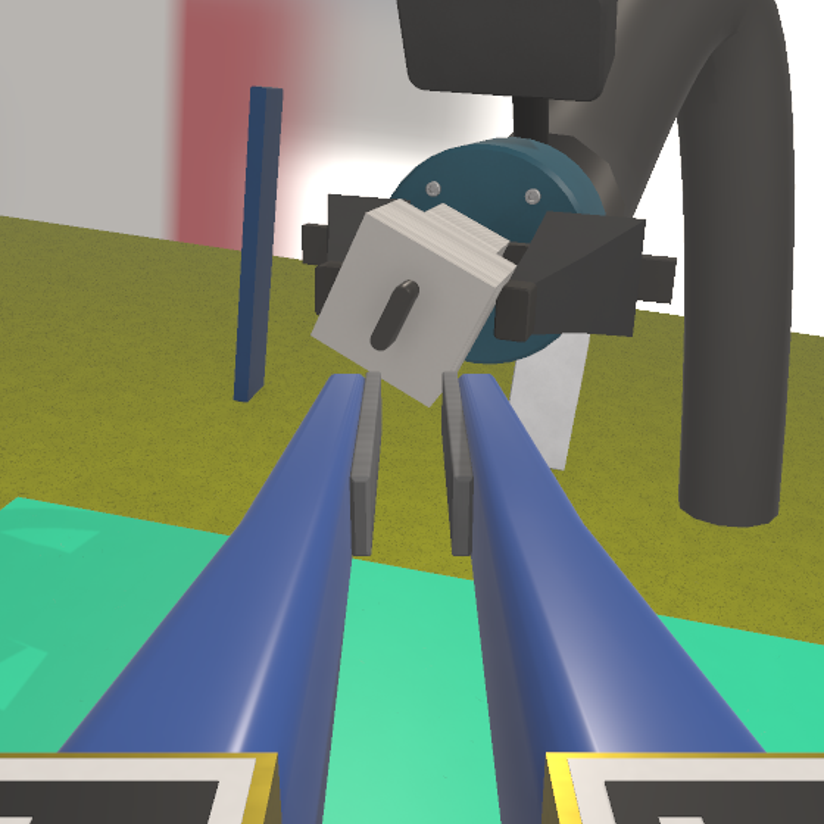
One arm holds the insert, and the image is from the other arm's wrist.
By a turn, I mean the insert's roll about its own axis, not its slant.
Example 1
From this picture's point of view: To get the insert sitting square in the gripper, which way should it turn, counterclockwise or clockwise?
counterclockwise
